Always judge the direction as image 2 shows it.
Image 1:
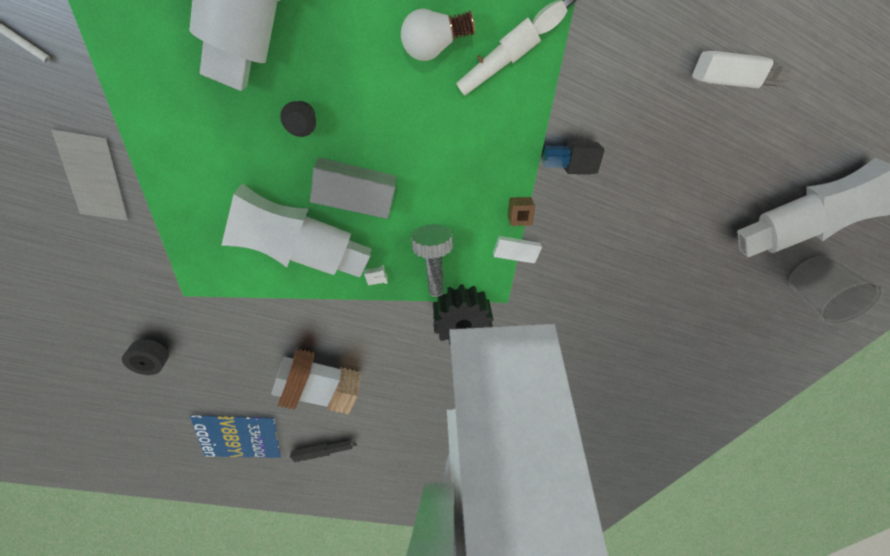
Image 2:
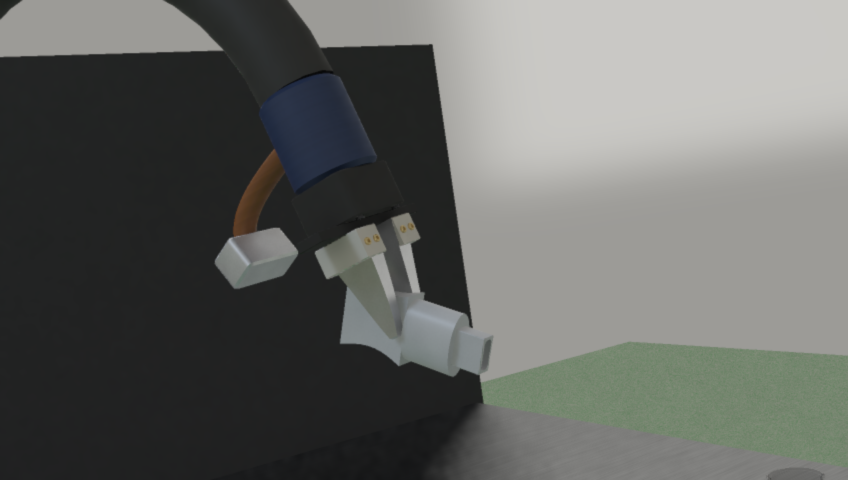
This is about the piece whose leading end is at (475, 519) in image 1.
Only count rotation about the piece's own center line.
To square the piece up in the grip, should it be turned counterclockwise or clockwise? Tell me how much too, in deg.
Counterclockwise, 5 deg

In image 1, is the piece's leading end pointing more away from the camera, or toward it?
Away

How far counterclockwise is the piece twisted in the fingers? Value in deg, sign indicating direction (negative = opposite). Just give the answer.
-5
